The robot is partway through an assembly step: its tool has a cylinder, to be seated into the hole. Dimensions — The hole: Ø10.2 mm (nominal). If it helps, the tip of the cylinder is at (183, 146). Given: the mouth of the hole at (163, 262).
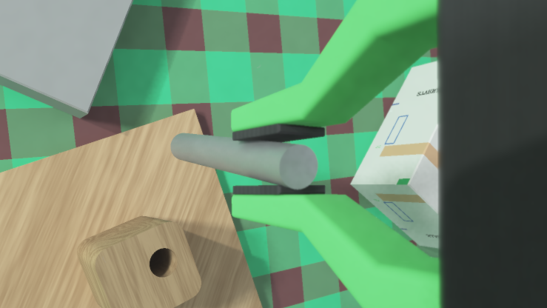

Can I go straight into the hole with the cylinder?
Not yet. Swing the cylinder's tail end 7° toward the top of the picture and 2° away from the viewer, pivoting on its leading end. Move the cylinder 41.0 mm toward the bottom of the picture and 1.3 mm toward the viewer. Then slide it straight in.

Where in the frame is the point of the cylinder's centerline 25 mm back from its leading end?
(209, 151)

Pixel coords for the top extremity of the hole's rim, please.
(165, 248)

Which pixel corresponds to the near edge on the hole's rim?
(149, 262)

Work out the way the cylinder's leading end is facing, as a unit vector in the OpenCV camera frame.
[-0.44, -0.13, 0.89]

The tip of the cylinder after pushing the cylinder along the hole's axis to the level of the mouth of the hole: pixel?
(181, 146)
